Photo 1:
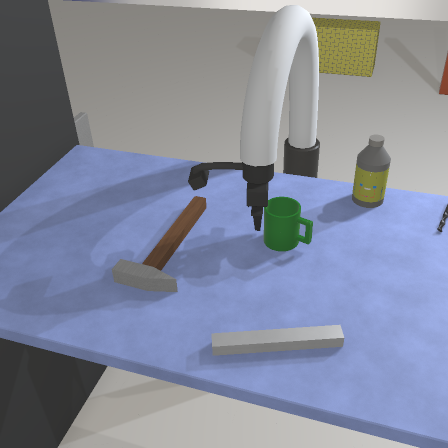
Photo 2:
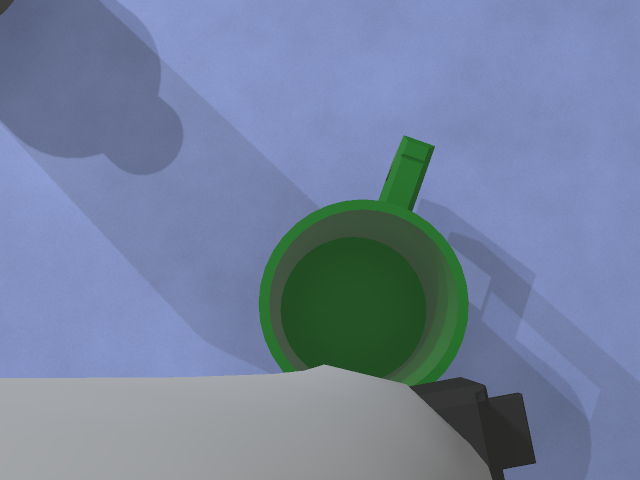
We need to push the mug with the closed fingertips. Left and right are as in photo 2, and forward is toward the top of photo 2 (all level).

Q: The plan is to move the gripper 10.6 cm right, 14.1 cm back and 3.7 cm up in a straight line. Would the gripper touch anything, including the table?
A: No
